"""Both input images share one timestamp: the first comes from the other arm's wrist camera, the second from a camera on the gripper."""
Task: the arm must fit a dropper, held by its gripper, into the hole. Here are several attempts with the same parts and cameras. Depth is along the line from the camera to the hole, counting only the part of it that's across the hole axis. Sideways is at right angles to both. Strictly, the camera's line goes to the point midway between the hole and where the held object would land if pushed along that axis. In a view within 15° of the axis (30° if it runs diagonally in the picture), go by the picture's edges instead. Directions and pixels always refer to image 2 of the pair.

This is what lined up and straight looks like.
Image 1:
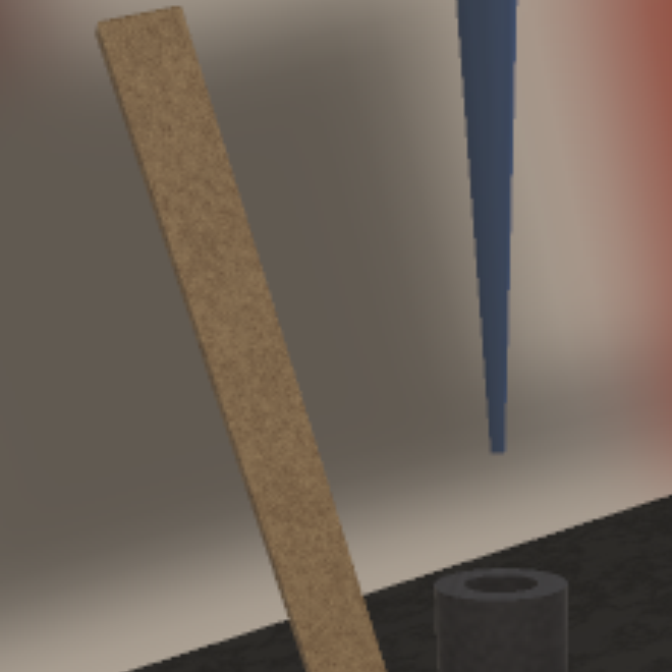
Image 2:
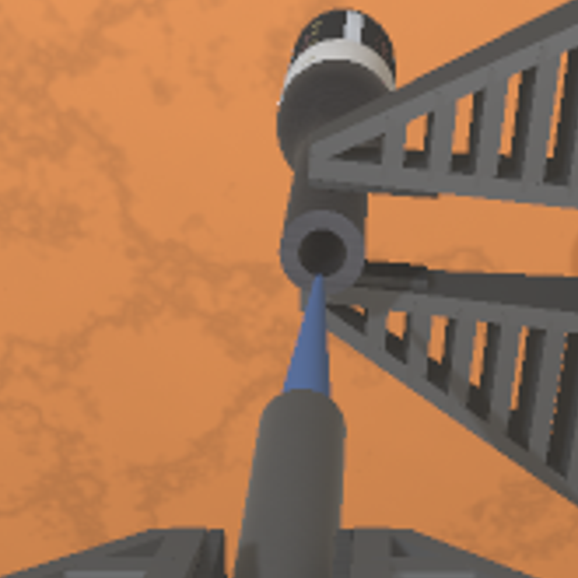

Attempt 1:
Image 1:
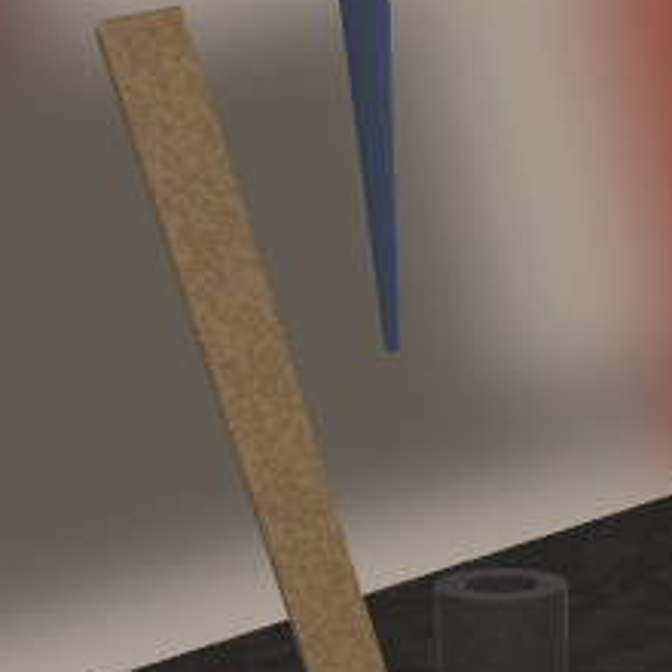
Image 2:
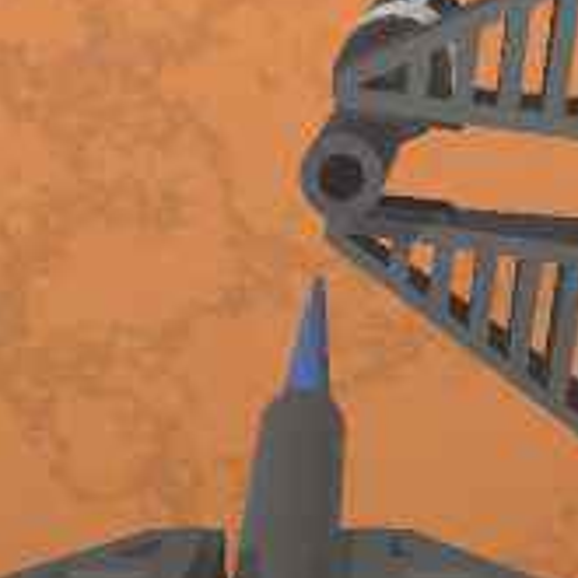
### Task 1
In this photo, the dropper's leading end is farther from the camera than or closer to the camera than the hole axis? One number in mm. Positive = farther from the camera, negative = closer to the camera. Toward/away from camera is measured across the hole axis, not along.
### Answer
8
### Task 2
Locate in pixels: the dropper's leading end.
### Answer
(319, 279)

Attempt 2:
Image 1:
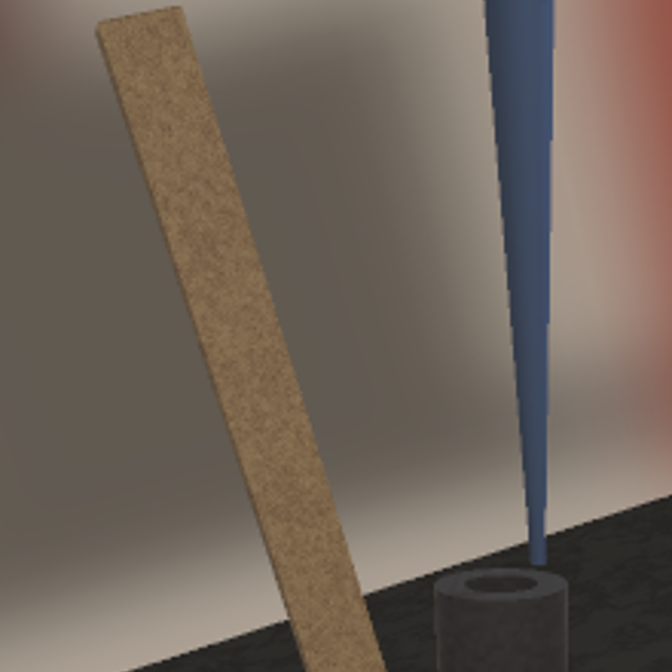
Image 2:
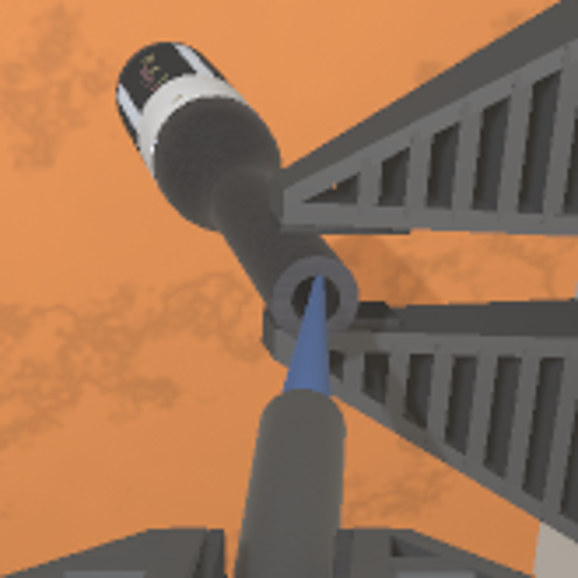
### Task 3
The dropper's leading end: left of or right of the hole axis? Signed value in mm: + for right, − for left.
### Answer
0
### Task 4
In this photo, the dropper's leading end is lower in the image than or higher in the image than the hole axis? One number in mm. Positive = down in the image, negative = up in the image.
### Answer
-3
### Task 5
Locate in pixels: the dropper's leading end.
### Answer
(319, 279)
